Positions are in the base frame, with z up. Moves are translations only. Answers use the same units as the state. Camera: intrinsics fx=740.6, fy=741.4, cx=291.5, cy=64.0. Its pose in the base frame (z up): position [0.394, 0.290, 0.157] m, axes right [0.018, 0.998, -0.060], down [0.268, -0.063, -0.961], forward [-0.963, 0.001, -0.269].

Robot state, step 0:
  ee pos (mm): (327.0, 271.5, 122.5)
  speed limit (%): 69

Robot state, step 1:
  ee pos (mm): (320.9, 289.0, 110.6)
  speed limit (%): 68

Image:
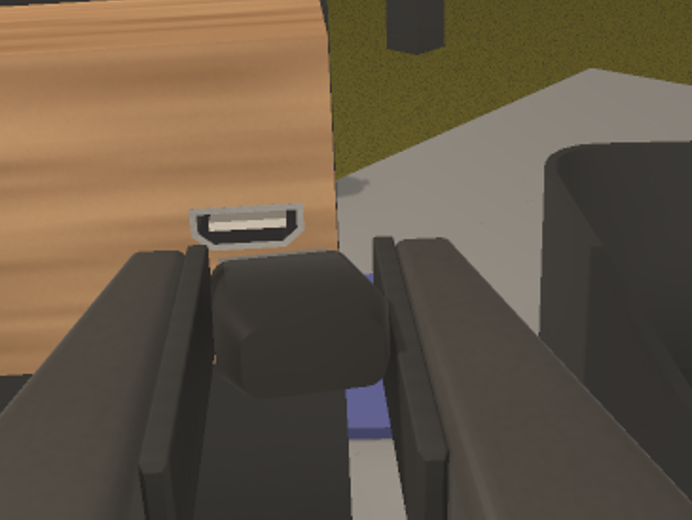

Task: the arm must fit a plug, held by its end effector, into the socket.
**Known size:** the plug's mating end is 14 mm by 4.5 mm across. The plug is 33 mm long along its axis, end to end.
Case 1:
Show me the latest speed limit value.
68%
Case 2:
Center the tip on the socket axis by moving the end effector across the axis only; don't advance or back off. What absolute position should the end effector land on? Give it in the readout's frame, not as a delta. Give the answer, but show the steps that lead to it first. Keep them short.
Now at (320.9, 289.0, 110.6)
Move by (0.0, -4.0, 0.4)
x: 320.9 + 0.0 = 320.9
y: 289.0 - 4.0 = 285.0
z: 110.6 + 0.4 = 111.0
Answer: (320.9, 285.0, 111.0)
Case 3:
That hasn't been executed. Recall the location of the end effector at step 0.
(327.0, 271.5, 122.5)
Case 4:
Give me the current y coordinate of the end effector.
289.0 mm
